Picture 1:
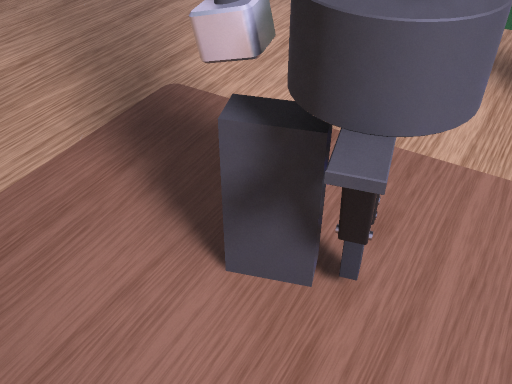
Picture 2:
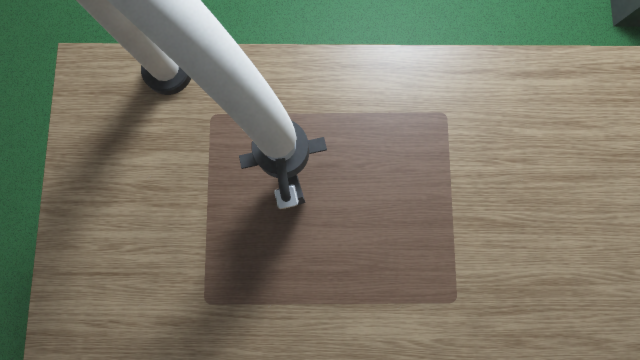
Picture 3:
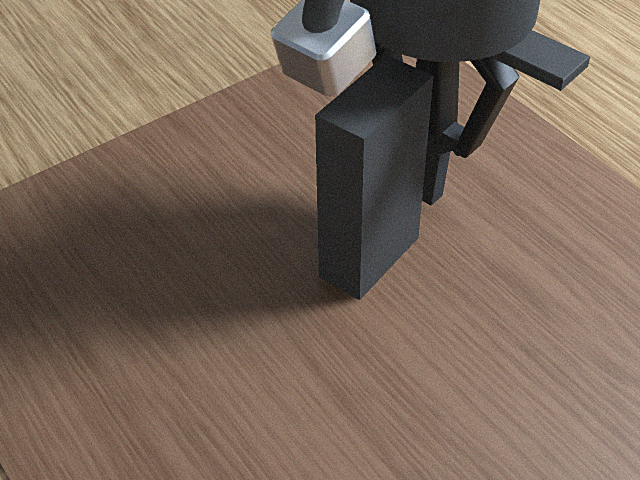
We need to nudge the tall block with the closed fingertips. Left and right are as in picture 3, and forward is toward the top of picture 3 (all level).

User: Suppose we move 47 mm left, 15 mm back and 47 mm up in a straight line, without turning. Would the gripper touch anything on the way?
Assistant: Yes.
